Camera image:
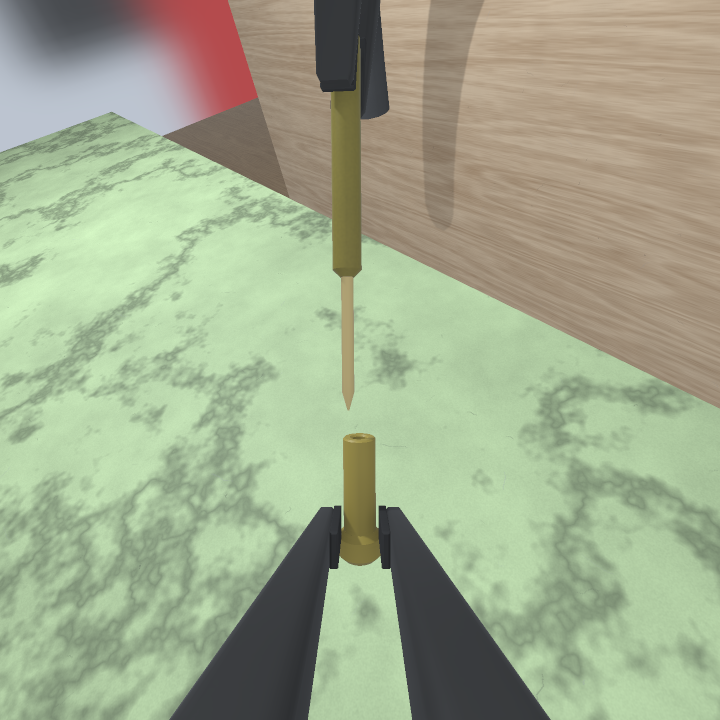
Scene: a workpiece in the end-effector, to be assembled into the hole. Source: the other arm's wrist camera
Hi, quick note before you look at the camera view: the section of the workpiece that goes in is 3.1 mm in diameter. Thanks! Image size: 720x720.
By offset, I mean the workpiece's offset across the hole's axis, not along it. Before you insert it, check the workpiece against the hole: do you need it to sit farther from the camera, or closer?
Farther
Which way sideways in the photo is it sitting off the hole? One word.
left
